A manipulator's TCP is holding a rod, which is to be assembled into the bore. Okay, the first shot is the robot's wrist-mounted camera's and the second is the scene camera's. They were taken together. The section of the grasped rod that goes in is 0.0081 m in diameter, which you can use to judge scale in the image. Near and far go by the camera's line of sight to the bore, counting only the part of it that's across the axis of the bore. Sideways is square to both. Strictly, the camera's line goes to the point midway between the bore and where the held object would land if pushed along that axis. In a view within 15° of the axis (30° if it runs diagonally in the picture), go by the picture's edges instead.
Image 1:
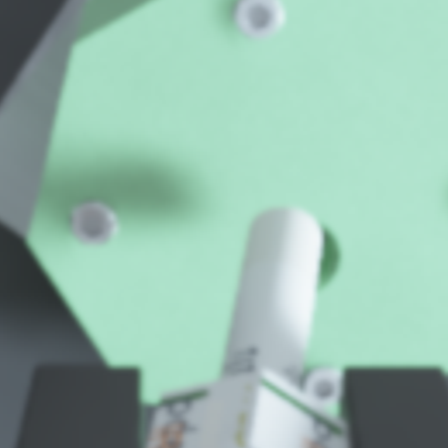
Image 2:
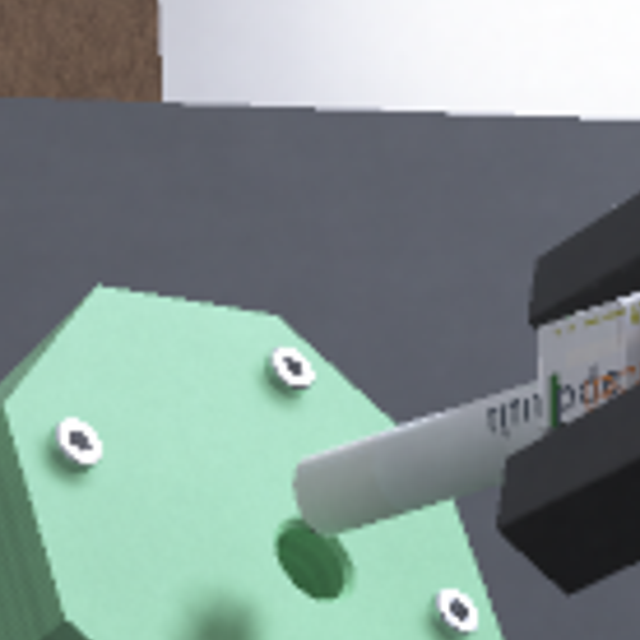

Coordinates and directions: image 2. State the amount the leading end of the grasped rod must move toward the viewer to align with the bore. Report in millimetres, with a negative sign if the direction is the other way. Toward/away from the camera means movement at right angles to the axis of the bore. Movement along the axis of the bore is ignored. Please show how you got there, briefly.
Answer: Image 2: tip at (320, 496), bore at (315, 560)
Image 1: tip at (283, 236), bore at (298, 257)
Let g be the gap along the axis, d the offset away from image 2's camera, and s the offset downward in image 2
s ≈ -4.4 mm
In image 2 it looks 4.4 mm out along the axis: 0.79 g + 0.62 d = 4.4
In image 1 it looks -1.1 mm across the axis (right is positive): 0.78 d - 0.63 s = -1.1
Solving: g = 9.5 mm, d = -5.0 mm
Answer: -5.0
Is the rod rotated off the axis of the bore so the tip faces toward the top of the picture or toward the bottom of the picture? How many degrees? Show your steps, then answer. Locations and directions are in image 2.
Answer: Tip at (320, 496)
30 mm back along its center line: (571, 416)
If it were straight, that would be at (514, 323)
The difference has a component of 107.3 px toward the bottom of the picture
At about 10.93 px/mm, that's 107.3 / 10.93 = 9.8 mm
Its back end leans asin(9.8 / 30) = 19° that way, so its tip points toward the top of the picture
Answer: Up, 19°
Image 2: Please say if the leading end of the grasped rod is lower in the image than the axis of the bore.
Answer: No
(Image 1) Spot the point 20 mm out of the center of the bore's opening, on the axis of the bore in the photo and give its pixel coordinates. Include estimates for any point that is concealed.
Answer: (313, 325)
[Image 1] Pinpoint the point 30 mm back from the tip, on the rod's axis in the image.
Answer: (252, 425)
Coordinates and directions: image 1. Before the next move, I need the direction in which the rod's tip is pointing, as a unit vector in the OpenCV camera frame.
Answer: [0.09, -0.65, 0.76]
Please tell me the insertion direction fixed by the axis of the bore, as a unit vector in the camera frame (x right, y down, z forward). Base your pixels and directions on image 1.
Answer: [-0.09, -0.41, 0.91]
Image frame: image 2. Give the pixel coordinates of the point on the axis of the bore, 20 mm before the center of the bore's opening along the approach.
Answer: (438, 452)
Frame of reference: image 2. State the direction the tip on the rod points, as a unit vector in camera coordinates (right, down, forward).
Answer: [-0.77, 0.27, 0.58]
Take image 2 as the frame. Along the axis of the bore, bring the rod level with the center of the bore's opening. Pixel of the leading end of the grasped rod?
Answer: (262, 547)
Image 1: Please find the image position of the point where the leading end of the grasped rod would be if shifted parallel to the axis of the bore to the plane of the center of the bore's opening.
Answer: (278, 208)
